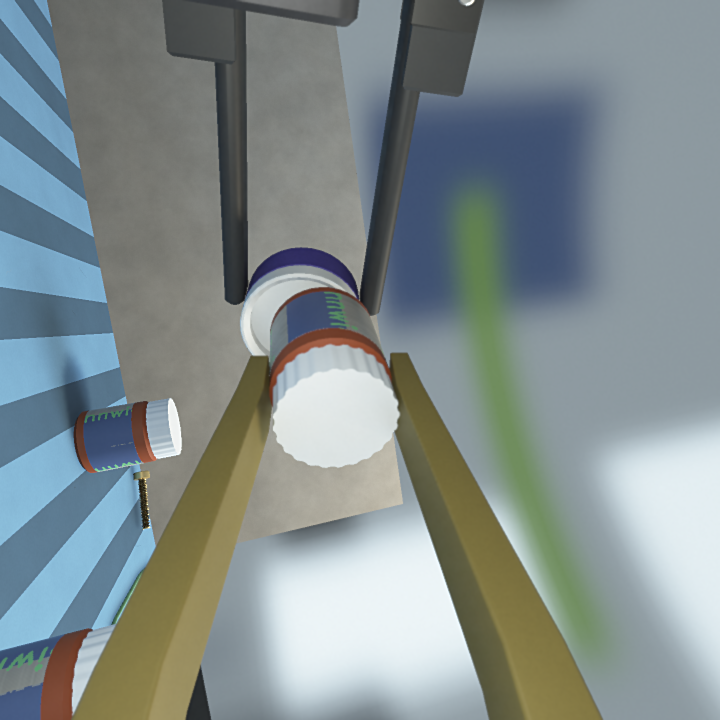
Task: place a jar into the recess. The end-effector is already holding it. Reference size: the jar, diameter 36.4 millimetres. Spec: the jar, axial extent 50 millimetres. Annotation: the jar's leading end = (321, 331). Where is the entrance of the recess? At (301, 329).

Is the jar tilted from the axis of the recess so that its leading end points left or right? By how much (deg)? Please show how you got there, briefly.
Leading end at (321, 331)
50 mm back along its center line: (337, 420)
If it were straight, that would be at (321, 428)
The difference has a component of 15.3 px right
At about 3.67 px/mm, that's 15.3 / 3.67 = 4.2 mm
Its back end leans asin(4.2 / 50) = 5° that way, so its leading end points left
Answer: left, 5°
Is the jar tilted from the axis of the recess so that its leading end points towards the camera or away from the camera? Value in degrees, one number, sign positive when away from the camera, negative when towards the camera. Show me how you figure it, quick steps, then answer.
Leading end at (321, 331)
50 mm back along its center line: (337, 420)
If it were straight, that would be at (321, 428)
The difference has a component of 7.6 px towards the camera
At about 2.7 px/mm, that's 7.6 / 2.7 = 2.8 mm
Its back end leans asin(2.8 / 50) = 3° that way, so its leading end points away from the camera
Answer: 3
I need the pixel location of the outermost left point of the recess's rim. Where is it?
(249, 327)
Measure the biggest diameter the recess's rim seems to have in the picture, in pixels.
104 px
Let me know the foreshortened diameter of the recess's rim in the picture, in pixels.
88 px
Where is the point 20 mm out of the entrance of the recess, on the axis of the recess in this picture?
(299, 362)
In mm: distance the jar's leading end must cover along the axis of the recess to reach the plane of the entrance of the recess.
2.2 mm
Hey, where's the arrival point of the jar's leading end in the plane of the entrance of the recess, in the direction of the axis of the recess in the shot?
(321, 328)
